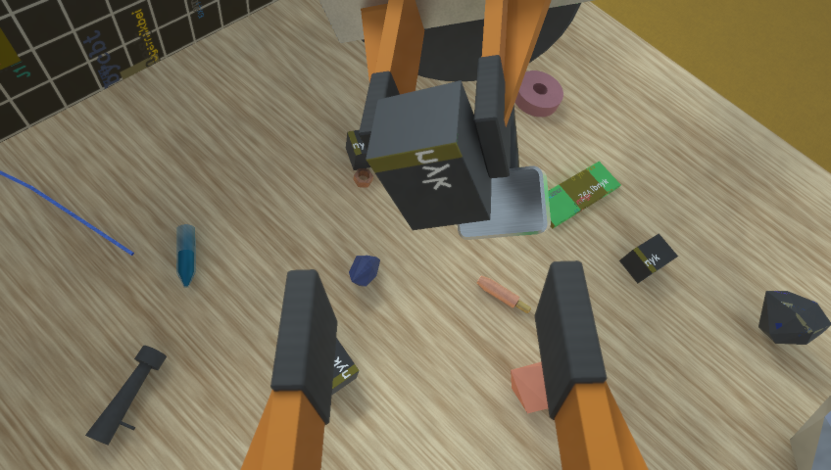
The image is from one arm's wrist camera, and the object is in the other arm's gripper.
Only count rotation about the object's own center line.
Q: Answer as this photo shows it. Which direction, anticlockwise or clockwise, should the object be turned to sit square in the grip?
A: Clockwise

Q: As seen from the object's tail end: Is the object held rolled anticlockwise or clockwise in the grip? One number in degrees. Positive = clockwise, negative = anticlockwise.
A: 5

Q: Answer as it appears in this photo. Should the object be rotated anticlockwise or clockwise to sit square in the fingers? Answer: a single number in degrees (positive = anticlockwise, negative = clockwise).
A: -5
